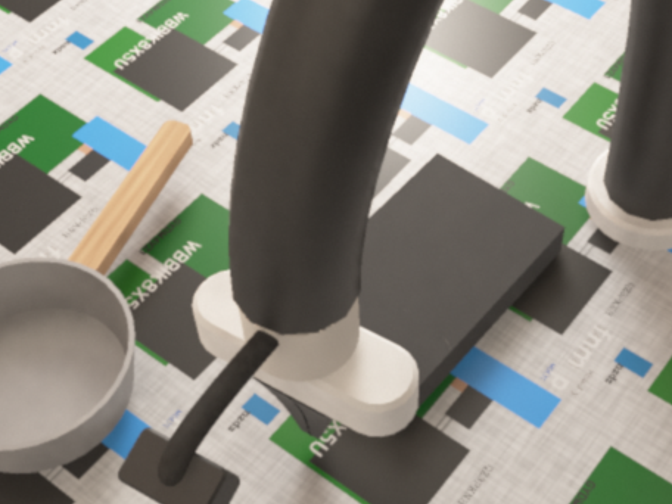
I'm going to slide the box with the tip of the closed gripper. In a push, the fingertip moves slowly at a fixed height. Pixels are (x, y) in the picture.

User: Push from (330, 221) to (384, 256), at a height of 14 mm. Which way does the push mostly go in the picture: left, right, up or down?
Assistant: right

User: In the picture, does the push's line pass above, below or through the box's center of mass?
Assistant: Through it

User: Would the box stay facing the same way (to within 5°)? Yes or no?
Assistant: Yes
